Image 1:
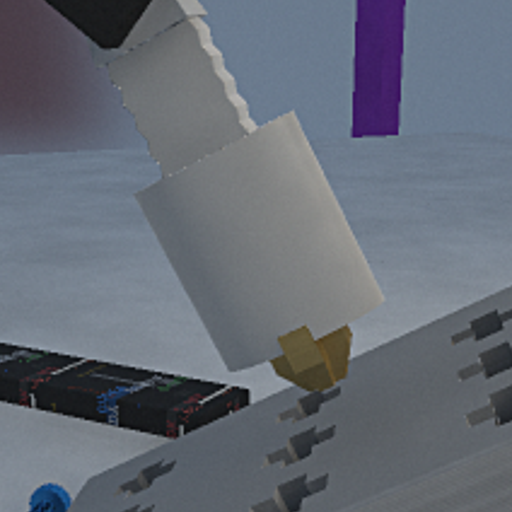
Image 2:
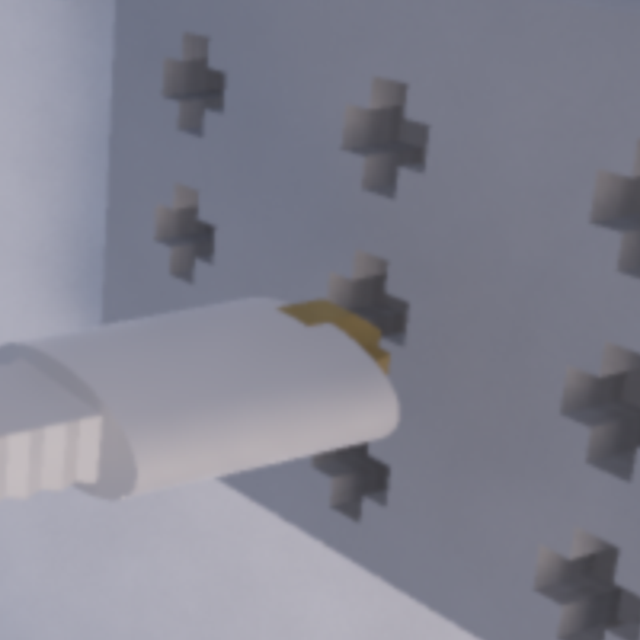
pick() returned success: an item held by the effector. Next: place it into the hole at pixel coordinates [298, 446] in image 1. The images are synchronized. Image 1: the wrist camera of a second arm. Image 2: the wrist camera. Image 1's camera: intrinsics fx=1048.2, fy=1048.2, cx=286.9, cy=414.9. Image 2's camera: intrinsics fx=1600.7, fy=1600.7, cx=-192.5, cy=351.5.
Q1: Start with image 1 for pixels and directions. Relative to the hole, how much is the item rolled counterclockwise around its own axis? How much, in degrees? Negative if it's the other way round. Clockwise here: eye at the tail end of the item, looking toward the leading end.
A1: -3
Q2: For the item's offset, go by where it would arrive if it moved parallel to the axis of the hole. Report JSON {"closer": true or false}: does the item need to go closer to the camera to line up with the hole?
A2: {"closer": false}
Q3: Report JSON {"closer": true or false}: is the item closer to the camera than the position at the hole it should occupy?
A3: {"closer": true}
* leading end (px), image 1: [329, 382]
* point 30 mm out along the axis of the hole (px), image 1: [218, 296]
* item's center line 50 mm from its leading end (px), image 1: [188, 109]
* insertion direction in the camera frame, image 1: [0.45, 0.85, 0.27]
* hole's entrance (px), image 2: [366, 308]
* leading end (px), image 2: [369, 353]
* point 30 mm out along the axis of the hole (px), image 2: [164, 347]
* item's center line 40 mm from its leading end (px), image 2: [77, 414]
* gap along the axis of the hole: 8.6 mm
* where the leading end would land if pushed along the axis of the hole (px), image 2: [426, 341]
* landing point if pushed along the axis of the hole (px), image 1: [351, 425]
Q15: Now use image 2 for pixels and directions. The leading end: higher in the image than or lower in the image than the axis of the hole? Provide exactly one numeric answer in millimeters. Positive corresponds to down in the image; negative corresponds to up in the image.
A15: 5.3
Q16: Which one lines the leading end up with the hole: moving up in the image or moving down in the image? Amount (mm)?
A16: up, 5.3 mm
